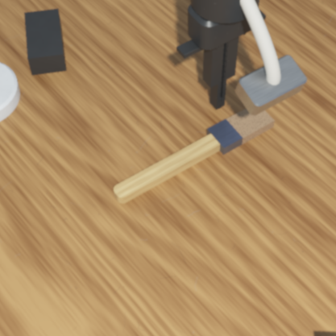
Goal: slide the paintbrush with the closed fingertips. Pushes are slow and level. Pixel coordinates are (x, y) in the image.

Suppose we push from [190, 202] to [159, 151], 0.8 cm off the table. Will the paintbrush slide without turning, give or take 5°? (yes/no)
no
